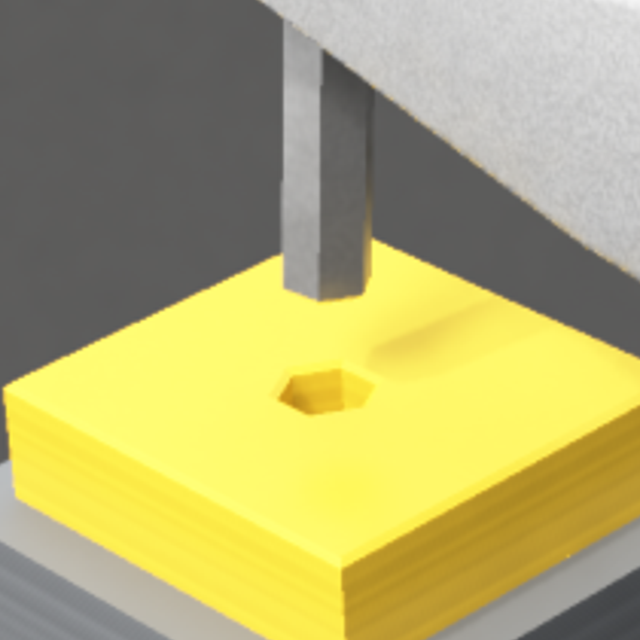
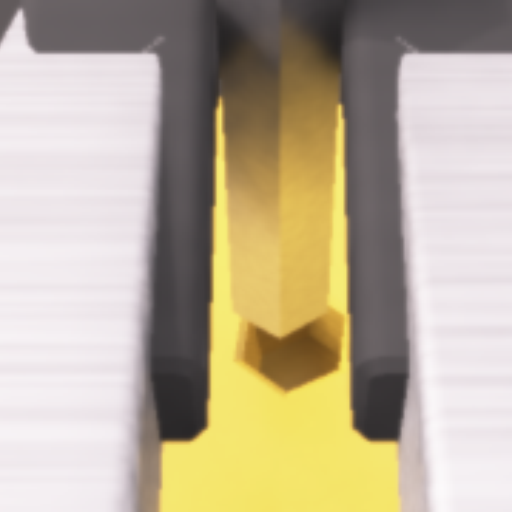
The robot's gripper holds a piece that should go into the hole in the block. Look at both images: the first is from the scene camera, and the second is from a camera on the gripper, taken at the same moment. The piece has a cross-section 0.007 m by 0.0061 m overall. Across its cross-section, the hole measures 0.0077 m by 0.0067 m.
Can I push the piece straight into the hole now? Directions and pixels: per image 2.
Not yet. Swing the piece's top 5 degrees to the left, pivoting on its tip. Roll it 7 degrees clockwise, as seen from its top. Move the piece 0.08 cm away from the viewer. Then slide it straight in.
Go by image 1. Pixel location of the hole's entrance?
(325, 386)
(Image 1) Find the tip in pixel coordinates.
(326, 287)
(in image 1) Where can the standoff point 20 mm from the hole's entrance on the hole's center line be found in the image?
(310, 148)
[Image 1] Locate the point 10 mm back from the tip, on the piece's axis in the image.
(328, 162)
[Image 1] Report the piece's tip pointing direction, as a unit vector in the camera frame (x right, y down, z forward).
[-0.01, 0.92, 0.40]
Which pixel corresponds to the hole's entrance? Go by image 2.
(293, 335)
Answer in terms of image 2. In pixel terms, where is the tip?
(280, 288)
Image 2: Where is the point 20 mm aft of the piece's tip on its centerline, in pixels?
(280, 126)
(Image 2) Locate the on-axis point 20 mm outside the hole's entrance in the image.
(266, 189)
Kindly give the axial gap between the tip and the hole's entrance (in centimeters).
0.89
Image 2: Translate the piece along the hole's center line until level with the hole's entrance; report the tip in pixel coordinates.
(291, 347)
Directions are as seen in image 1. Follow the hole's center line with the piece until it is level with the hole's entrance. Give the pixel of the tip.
(333, 391)
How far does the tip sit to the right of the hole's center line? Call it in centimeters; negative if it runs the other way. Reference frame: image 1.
0.06
